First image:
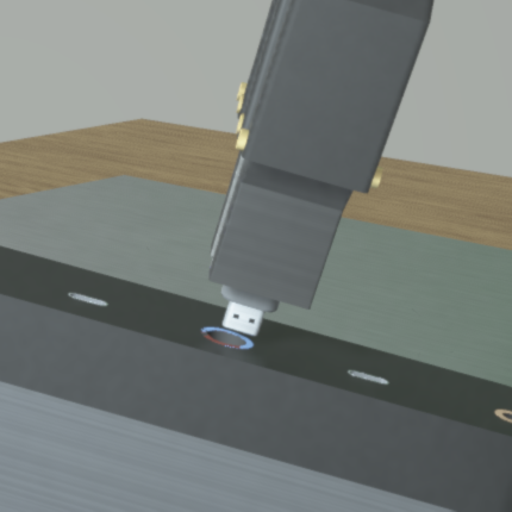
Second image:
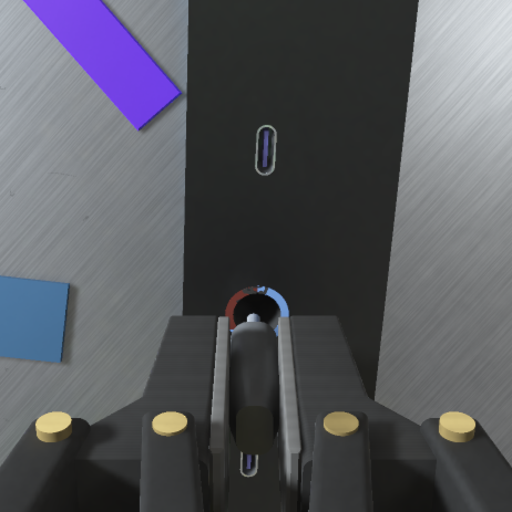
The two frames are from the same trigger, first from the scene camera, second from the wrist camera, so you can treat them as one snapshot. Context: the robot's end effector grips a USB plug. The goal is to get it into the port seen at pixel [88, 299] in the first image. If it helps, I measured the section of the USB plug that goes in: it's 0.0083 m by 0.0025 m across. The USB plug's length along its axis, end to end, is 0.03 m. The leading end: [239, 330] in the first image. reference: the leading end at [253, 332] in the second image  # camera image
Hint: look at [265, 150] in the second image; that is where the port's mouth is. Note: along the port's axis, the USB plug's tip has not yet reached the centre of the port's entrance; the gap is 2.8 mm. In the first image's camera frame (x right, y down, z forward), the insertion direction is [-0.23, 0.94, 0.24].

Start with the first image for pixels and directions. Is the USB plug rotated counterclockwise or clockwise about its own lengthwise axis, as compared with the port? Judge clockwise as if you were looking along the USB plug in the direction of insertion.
Counterclockwise
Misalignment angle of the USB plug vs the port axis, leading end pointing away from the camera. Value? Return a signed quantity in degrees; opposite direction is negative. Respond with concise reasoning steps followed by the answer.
If it were straight, the USB plug would be seen about 74° from end-on
It's seen about 72° from end-on
Its rear end leans 74 - 72 = 2° towards the camera, so its leading end points away from the camera
Answer: 2
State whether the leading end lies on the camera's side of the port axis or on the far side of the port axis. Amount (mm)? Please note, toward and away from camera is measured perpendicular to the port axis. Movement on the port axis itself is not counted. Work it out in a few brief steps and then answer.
The first image: leading end at [239, 330], port at [88, 299]
The second image: leading end at [253, 332], port at [265, 150]
Let g be the gap along the axis, d the offset away from the first image's camera, and s the offset to the right in the first image
s ≈ 35.0 mm
In the first image it looks 2.0 mm out along the axis: 0.96 g + 0.28 d - 0.01 s = 2.0
In the second image it looks -8.0 mm across the axis (right is positive): 0.98 d - 0.2 s = -8.0
Solving: g = 2.7 mm, d = -1.0 mm
Answer: 1.0 mm to the camera's side
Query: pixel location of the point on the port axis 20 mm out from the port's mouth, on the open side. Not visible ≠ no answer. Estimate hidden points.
[109, 217]
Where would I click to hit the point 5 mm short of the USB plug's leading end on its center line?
[246, 310]
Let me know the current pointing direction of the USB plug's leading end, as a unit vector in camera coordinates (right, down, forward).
[-0.25, 0.93, 0.27]
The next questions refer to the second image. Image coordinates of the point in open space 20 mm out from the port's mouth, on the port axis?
[271, 185]
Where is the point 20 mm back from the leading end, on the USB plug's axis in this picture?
[254, 392]
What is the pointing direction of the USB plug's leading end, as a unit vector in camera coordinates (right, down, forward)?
[0.00, -0.37, 0.93]
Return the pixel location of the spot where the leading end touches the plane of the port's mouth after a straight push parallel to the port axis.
[253, 325]
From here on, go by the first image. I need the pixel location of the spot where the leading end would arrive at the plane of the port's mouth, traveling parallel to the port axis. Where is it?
[236, 341]
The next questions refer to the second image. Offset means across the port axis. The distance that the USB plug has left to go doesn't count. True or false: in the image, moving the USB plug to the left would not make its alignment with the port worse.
False
